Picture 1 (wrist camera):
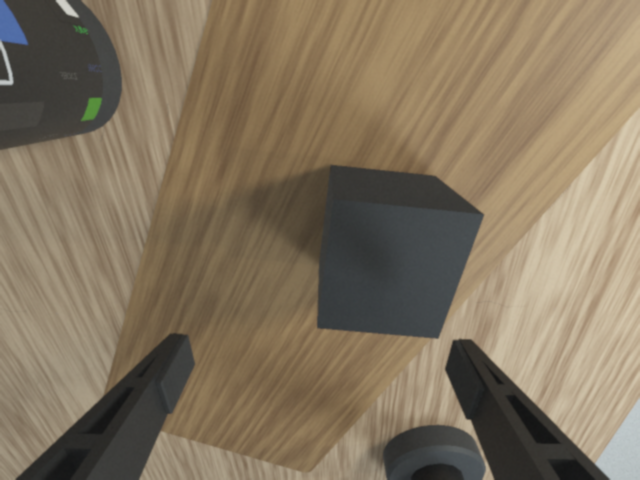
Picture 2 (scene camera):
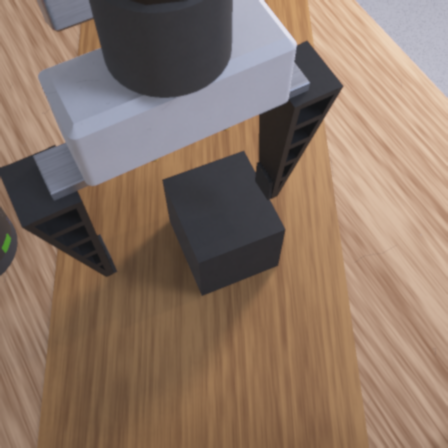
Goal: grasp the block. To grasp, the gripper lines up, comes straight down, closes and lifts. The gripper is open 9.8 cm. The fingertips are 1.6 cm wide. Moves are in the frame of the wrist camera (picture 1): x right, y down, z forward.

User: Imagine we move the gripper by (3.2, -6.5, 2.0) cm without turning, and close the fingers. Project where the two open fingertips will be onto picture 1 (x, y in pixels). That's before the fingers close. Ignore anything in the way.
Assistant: (283, 188) and (501, 191)

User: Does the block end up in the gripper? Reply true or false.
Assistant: true

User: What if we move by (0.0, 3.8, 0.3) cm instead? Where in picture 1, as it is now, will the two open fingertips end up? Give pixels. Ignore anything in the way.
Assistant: (196, 441) and (444, 447)

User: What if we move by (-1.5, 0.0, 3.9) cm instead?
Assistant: (194, 321) and (386, 325)

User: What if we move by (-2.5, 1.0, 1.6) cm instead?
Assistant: (150, 358) and (374, 362)

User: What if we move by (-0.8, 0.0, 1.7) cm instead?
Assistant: (189, 335) and (413, 339)
